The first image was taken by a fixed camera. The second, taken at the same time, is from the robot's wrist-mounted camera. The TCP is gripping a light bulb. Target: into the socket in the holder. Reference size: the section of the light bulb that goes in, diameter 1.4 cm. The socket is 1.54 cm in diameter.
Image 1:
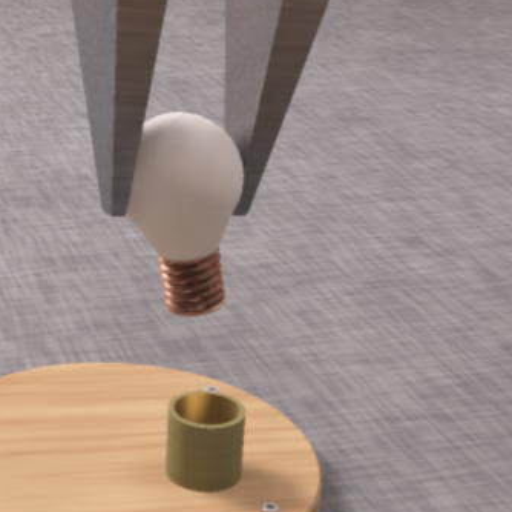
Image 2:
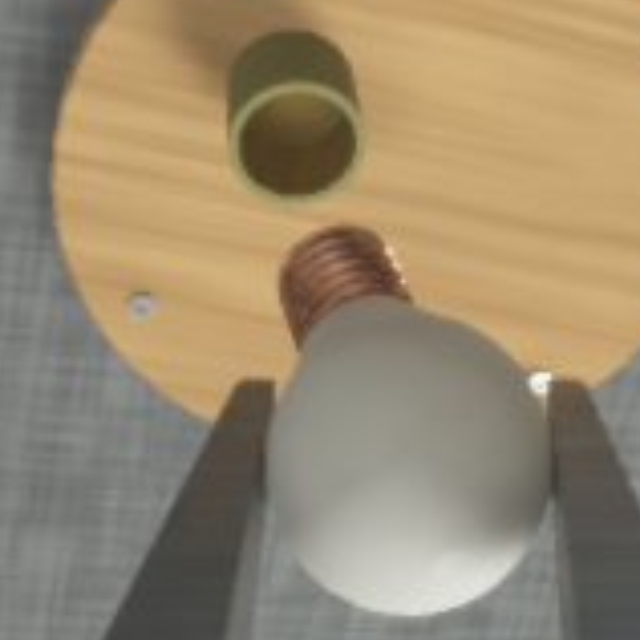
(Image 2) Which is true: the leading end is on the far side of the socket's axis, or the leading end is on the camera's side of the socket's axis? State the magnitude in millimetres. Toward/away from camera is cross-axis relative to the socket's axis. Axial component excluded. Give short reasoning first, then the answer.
Image 2: leading end at (334, 272), socket at (297, 145)
Image 1: leading end at (195, 304), socket at (206, 408)
Let g be the gap along the axis, d the offset away from image 2's camera, and s the offset to the right in image 2
s ≈ 2.3 mm
In image 2 it looks 15.0 mm out along the axis: 0.47 g + 0.88 d - 0.01 s = 15.0
In image 1 it looks 23.3 mm out along the axis: 0.88 g + 0.37 d - 0.29 s = 23.3
Solving: g = 25.9 mm, d = 3.3 mm
Final answer: Far side, 3.3 mm
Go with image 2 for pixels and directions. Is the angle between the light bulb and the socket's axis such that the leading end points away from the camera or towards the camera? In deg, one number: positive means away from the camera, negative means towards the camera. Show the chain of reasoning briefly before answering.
Leading end at (334, 272)
30 mm back along its center line: (407, 453)
If it were straight, that would be at (359, 444)
The difference has a component of 19.5 px away from the camera
At about 8.29 px/mm, that's 19.5 / 8.29 = 2.4 mm
Its back end leans asin(2.4 / 30) = 5° that way, so its leading end points towards the camera
Final answer: -5
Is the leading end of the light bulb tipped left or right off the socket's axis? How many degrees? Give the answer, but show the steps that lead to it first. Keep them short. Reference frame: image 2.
Leading end at (334, 272)
30 mm back along its center line: (407, 453)
If it were straight, that would be at (359, 444)
The difference has a component of 46.7 px right
At about 10.35 px/mm, that's 46.7 / 10.35 = 4.5 mm
Its back end leans asin(4.5 / 30) = 9° that way, so its leading end points left
Final answer: Left, 9°
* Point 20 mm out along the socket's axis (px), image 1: (211, 331)
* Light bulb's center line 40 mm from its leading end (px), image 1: (173, 137)
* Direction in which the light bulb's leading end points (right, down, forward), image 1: [0.17, 0.91, 0.38]
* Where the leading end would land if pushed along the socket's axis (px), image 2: (318, 163)
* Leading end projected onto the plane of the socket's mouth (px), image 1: (190, 405)
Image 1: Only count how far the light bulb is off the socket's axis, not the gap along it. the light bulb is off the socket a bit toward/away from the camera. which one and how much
away, 1.1 mm
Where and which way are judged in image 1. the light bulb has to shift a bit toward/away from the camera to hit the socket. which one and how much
toward, 1.1 mm
